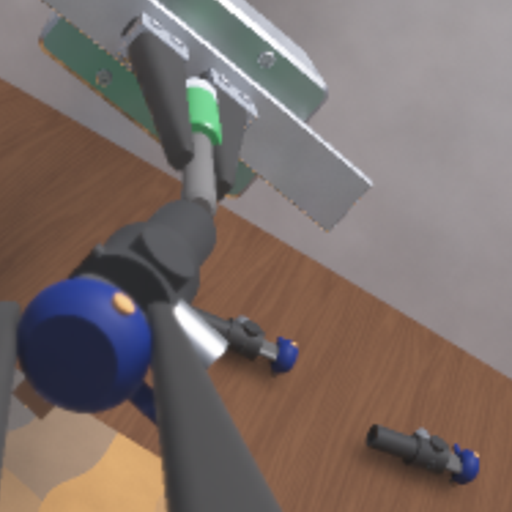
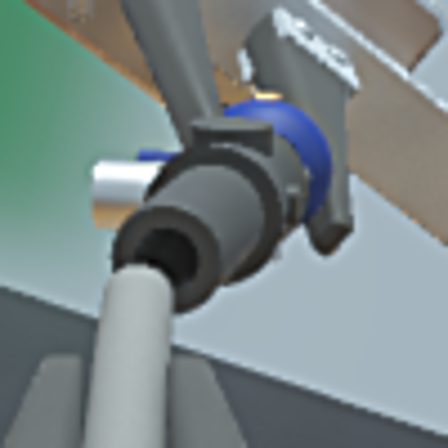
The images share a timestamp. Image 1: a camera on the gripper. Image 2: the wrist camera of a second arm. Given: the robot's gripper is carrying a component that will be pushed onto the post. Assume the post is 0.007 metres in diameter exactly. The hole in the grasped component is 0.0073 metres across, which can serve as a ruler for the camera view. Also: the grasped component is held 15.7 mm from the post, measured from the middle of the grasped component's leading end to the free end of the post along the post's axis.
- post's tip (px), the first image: (199, 209)
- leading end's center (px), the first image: (183, 233)
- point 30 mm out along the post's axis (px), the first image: (201, 260)
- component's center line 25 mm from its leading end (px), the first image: (148, 273)
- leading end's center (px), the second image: (166, 260)
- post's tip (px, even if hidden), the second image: (138, 295)
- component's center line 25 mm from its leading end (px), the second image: (212, 216)
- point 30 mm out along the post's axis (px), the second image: (147, 203)
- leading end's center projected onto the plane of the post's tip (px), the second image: (163, 312)
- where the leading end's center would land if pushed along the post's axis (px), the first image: (183, 207)
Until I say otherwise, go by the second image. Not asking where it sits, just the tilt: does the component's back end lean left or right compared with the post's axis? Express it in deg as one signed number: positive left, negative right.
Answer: -12
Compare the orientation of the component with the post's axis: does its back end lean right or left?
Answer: right
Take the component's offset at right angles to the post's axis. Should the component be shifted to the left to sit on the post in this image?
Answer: Yes
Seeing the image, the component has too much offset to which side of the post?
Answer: The right
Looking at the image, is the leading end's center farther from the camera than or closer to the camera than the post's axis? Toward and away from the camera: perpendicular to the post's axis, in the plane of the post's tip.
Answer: farther
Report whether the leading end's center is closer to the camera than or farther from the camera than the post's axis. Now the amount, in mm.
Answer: 2 mm farther
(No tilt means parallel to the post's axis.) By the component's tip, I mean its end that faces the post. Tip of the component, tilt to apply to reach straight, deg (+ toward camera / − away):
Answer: -6°
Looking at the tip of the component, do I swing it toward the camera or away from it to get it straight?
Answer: Away
